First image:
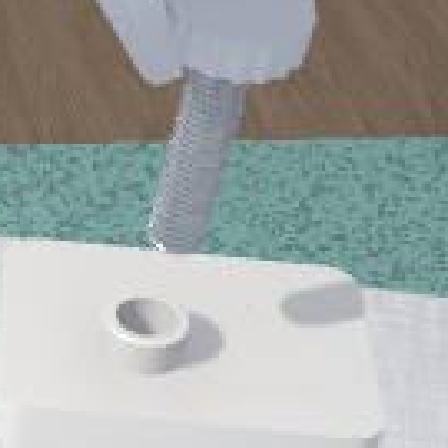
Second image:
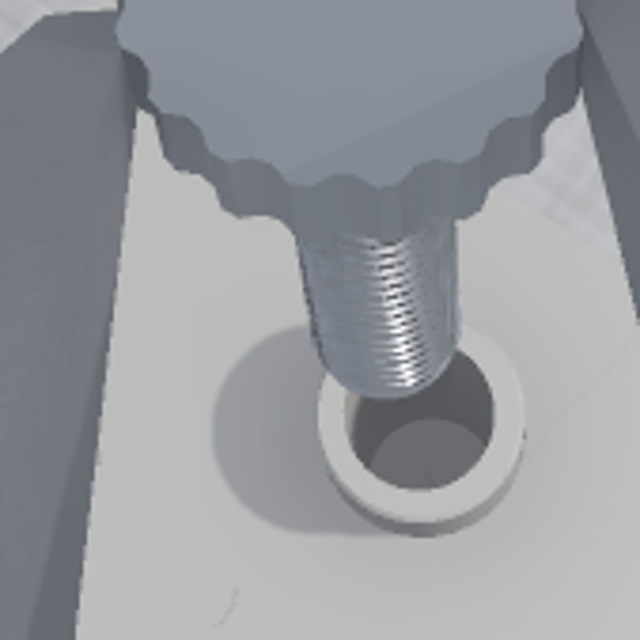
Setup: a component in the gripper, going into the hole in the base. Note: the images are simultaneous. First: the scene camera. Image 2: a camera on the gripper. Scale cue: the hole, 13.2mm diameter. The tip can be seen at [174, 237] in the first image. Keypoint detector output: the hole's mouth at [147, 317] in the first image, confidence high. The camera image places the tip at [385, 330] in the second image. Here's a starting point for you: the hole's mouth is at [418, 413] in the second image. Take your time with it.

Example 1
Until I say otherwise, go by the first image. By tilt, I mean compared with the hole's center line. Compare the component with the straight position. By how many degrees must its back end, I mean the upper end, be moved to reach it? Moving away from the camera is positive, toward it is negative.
+6°
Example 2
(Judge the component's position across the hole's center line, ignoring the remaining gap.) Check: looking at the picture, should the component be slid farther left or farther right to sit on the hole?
Farther left
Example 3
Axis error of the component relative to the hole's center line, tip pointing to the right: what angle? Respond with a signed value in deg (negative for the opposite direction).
-4
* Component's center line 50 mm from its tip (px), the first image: [227, 43]
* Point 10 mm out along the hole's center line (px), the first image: [153, 279]
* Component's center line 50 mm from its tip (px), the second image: [357, 42]
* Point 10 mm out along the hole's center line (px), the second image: [414, 389]
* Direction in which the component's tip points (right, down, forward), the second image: [0.06, 0.54, 0.84]
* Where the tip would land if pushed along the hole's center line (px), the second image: [397, 387]
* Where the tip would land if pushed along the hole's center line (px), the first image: [160, 320]
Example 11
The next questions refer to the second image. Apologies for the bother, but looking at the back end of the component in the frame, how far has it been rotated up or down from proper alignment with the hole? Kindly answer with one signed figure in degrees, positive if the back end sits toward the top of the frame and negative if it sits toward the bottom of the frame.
+8°
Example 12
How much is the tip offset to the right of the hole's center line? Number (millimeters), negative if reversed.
-1.8
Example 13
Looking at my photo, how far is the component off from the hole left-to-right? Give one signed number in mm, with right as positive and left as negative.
-1.8 mm
